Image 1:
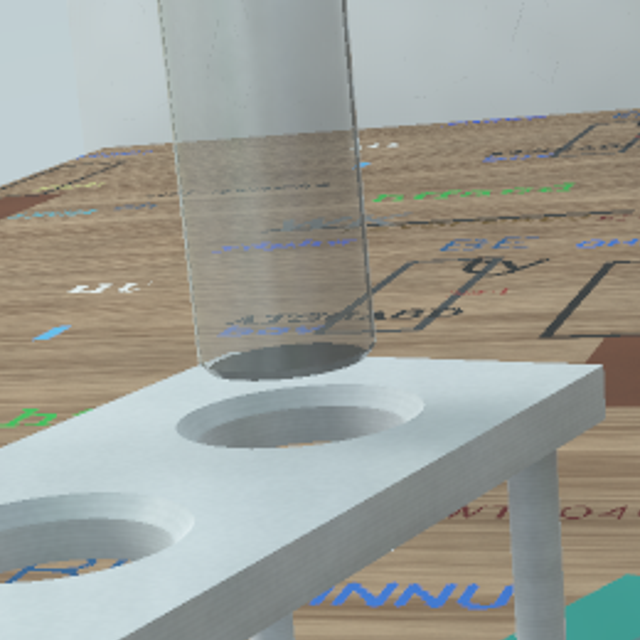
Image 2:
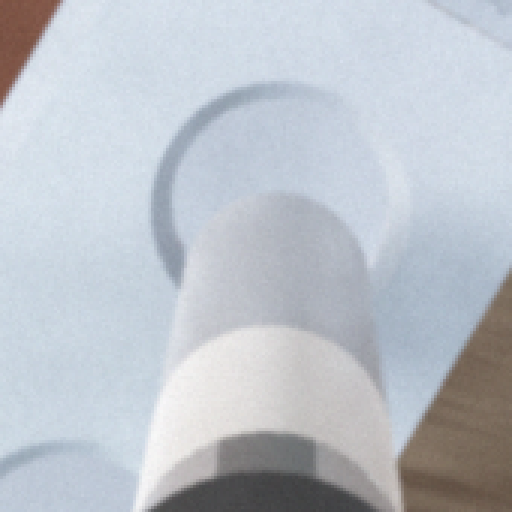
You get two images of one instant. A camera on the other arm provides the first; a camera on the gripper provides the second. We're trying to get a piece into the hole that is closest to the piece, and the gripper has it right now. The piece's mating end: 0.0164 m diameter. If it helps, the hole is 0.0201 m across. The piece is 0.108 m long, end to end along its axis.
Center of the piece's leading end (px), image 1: [287, 361]
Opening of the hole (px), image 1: [299, 414]
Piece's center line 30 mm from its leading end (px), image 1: [253, 25]
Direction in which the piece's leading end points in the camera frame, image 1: [0.12, 0.94, 0.31]
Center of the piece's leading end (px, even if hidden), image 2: [276, 280]
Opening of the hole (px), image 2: [280, 210]
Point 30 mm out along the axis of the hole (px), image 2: [280, 280]
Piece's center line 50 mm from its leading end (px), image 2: [271, 431]
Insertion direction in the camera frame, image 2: [0.04, -0.10, 0.99]
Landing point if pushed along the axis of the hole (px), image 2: [276, 265]
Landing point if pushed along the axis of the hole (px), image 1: [293, 428]
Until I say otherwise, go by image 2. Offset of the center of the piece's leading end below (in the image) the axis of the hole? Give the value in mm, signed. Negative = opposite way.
5.1
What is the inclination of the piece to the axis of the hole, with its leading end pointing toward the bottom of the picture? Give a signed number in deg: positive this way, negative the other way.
0
